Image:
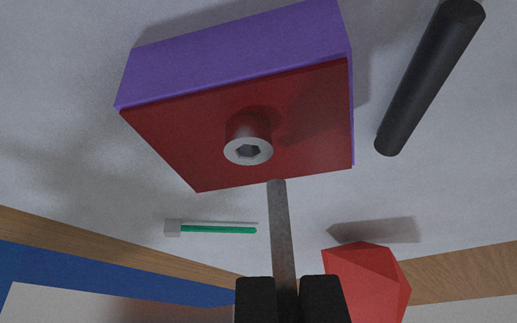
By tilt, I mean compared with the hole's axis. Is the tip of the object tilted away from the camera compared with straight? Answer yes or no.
no
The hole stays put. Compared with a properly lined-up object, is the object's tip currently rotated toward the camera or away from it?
The tip is rotated 2° toward the camera.
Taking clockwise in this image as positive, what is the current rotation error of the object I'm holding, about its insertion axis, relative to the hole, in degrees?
+15°
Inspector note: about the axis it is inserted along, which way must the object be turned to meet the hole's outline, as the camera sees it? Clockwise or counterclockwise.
counterclockwise
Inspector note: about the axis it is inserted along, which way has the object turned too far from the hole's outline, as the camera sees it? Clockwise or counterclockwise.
clockwise
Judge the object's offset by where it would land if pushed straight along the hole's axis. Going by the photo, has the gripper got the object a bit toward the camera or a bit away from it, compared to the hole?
A bit away from the camera, 12.7 mm.
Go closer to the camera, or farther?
Closer.
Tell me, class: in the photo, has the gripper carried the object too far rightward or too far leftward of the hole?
It has carried it too far rightward.
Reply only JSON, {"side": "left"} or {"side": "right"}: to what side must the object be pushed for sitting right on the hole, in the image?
{"side": "left"}
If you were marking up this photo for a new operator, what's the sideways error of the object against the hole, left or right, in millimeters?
Right, 8.5 mm
